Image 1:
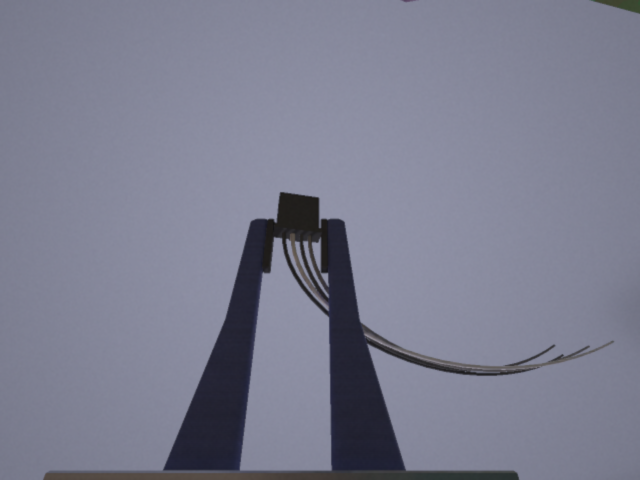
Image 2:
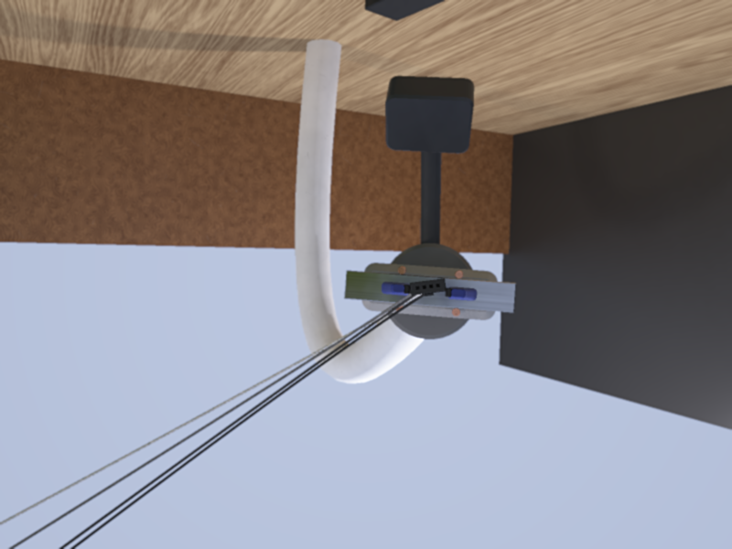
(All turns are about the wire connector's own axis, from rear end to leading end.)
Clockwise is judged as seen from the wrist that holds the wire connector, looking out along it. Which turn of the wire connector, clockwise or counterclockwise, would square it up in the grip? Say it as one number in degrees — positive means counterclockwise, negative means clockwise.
11
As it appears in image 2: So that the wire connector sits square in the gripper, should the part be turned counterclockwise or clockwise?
Clockwise
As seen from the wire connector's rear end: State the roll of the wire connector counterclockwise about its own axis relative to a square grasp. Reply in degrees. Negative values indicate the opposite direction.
-11
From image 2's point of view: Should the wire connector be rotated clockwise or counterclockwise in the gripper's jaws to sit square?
Clockwise
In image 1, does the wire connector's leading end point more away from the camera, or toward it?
Away
